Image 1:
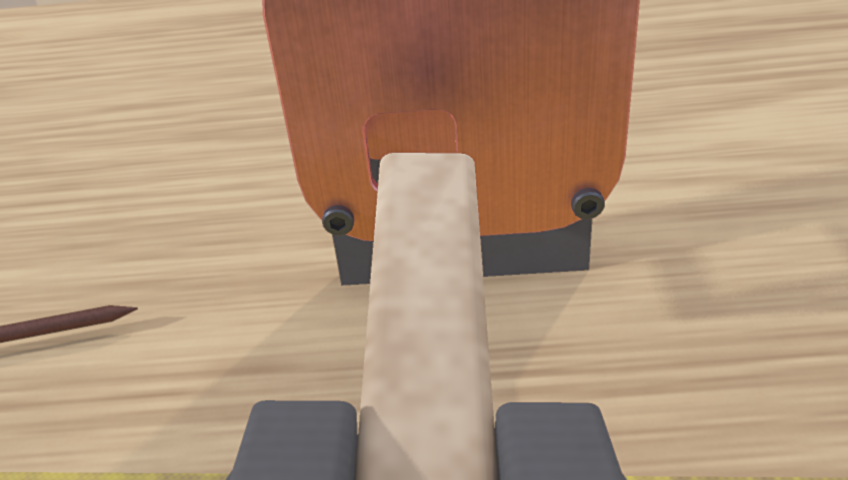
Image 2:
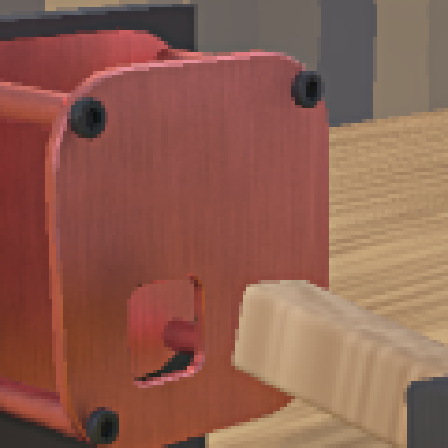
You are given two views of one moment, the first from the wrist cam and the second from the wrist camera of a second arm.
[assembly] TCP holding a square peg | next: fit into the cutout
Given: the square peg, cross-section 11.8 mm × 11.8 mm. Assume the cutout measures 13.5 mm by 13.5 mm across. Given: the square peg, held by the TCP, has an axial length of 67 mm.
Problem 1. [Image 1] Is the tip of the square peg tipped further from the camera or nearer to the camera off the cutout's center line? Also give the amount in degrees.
Nearer, 8°
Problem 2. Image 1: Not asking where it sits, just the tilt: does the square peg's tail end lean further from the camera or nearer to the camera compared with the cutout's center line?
Further
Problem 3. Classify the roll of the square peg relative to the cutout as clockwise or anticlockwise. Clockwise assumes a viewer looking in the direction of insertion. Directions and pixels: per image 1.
Clockwise
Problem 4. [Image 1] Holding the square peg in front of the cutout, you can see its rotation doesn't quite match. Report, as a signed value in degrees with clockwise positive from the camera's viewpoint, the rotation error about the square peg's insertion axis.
+5 degrees
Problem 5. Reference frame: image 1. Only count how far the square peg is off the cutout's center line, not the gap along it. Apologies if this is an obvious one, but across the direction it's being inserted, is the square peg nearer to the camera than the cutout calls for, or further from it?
nearer
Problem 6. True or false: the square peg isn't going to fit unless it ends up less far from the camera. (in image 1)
False
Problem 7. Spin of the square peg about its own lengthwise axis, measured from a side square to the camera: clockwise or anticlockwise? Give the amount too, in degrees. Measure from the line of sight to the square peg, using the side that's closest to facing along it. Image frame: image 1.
Clockwise, 1°
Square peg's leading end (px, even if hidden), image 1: (426, 187)
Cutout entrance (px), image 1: (411, 153)
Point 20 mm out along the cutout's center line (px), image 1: (409, 227)
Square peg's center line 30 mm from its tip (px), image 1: (426, 380)
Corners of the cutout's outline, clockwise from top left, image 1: (362, 116), (453, 109), (458, 188), (373, 194)
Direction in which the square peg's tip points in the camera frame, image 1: [0.01, -0.69, 0.73]
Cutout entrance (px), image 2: (168, 330)
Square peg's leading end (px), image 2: (267, 322)
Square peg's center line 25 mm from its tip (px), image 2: (404, 388)
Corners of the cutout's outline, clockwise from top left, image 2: (128, 289), (202, 273), (205, 369), (132, 387)
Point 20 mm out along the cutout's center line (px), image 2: (272, 359)
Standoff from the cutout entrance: 17 mm
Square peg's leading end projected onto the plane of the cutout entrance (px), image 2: (180, 300)
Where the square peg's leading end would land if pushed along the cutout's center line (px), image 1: (426, 129)
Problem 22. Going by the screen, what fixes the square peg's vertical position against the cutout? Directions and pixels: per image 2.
Bring it lower
